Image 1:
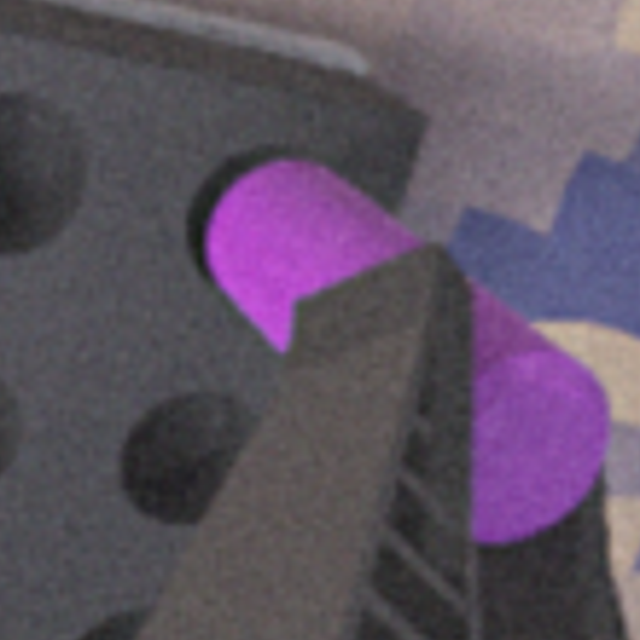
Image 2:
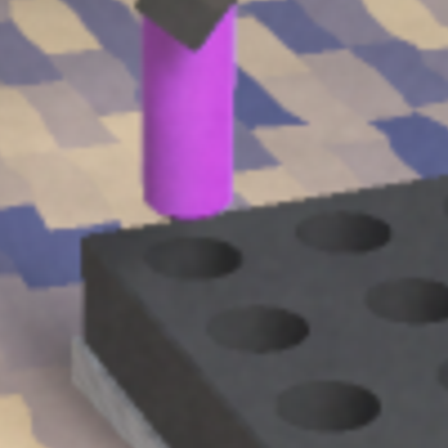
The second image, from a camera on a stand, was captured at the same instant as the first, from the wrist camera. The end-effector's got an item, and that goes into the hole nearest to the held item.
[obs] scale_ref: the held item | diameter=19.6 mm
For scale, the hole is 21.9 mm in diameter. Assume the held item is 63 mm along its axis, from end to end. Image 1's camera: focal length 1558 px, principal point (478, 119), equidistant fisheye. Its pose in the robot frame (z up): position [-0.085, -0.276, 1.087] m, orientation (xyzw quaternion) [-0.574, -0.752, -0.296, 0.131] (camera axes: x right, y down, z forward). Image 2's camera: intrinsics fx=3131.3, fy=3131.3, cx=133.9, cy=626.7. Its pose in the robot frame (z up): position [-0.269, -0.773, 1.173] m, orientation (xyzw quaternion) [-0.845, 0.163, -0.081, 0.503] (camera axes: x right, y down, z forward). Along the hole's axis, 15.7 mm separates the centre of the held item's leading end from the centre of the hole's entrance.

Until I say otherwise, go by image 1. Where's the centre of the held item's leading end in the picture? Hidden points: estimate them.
(279, 231)
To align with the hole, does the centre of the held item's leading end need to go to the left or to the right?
Right
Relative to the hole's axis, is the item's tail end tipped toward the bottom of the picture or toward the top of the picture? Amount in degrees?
Up, 1°
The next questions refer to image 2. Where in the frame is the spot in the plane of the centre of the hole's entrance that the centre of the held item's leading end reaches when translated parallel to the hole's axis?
(187, 270)
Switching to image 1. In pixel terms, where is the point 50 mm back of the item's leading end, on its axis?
(464, 398)
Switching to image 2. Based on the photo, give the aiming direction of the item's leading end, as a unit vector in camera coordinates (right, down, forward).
[0.01, 0.83, 0.56]
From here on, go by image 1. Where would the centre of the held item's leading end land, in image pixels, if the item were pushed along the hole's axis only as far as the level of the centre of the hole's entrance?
(235, 190)
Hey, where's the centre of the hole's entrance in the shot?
(262, 222)
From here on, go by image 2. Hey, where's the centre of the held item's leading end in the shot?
(187, 204)
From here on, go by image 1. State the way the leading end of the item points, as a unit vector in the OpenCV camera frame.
[-0.47, -0.27, 0.84]
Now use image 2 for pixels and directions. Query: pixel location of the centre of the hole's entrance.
(193, 258)
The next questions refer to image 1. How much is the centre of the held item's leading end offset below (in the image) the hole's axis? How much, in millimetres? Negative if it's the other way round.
-5.2
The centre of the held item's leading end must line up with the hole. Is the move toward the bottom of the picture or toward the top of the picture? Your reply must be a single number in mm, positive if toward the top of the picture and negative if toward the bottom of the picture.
-5.2
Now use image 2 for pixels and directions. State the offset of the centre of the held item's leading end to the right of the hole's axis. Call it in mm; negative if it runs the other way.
-1.5
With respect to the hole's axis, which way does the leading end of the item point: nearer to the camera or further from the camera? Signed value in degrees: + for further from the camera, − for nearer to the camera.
+1
